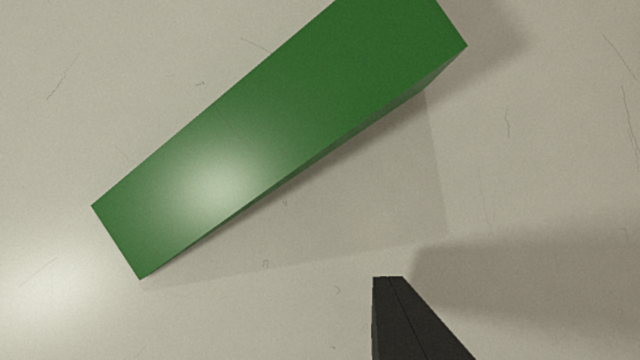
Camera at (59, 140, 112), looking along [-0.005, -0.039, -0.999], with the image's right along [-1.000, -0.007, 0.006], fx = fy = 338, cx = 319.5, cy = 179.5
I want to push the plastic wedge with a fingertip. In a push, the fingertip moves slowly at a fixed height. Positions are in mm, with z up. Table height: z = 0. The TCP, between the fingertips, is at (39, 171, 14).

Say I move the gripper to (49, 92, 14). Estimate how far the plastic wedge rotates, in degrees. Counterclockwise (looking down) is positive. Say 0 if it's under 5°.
30

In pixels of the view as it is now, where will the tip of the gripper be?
(351, 30)

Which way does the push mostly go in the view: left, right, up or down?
up

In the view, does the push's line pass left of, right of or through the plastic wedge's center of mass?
Right of it
